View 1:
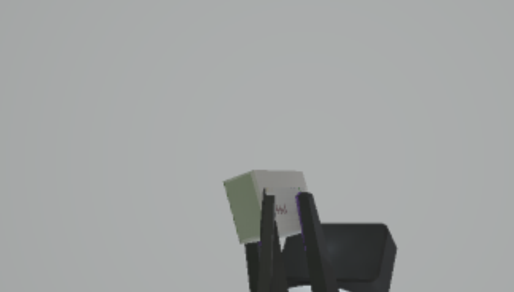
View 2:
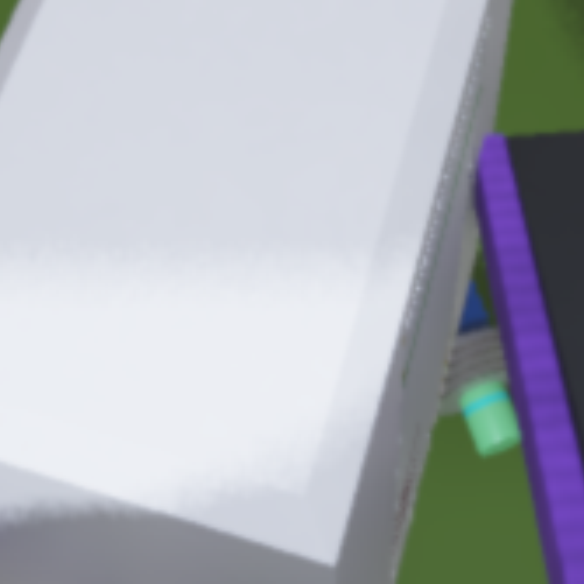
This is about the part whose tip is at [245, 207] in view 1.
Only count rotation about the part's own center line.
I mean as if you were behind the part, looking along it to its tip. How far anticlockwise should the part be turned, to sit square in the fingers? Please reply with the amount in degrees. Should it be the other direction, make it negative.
20.6
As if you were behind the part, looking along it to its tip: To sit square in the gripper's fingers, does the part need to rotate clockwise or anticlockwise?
Anticlockwise
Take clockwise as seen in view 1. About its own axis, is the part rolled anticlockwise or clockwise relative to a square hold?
Anticlockwise
